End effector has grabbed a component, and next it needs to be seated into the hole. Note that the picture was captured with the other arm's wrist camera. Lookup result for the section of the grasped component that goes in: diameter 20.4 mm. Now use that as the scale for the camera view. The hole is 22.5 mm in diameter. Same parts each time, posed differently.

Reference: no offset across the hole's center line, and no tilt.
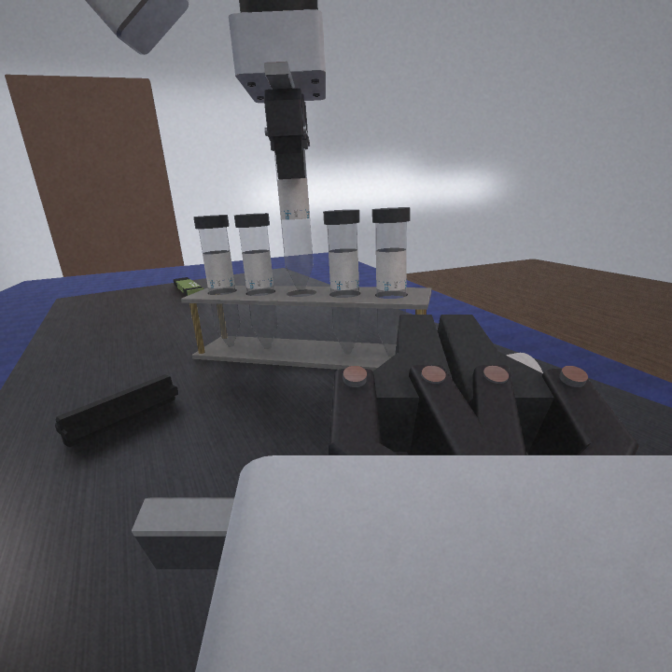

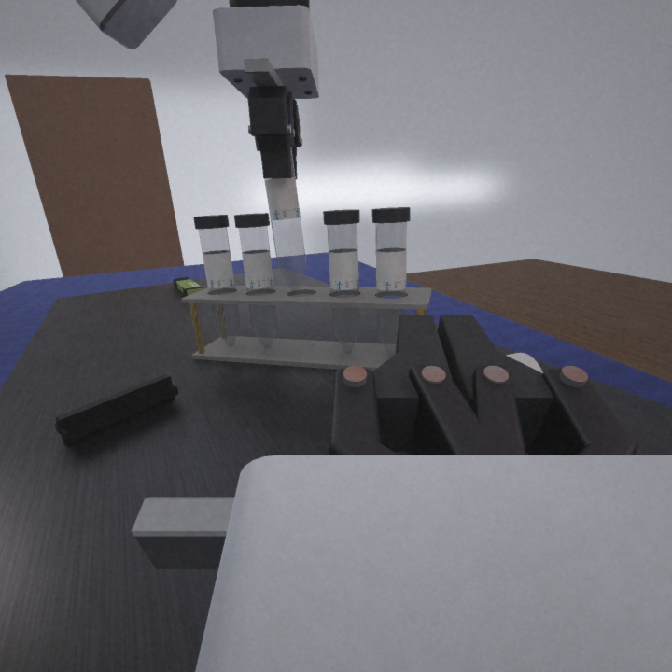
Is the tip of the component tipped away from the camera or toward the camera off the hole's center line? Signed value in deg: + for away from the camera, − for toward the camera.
-1
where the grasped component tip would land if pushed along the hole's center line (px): (296, 295)
